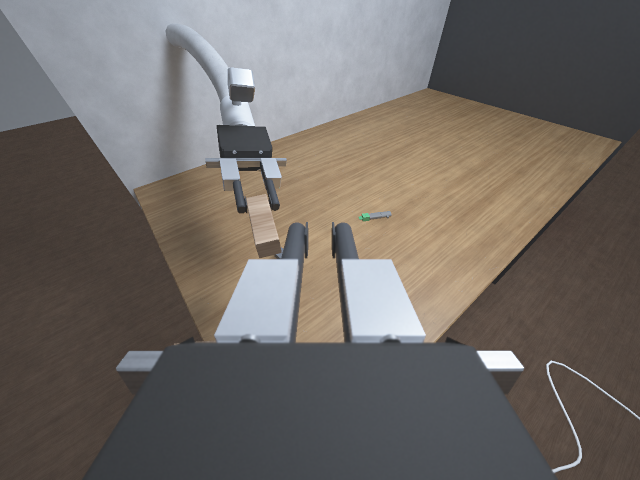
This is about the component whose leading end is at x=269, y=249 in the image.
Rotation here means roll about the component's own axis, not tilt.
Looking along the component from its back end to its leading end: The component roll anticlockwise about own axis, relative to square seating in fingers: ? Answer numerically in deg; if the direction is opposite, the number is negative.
-11.2
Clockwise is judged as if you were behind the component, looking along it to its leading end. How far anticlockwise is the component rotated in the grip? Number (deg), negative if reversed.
-11.2
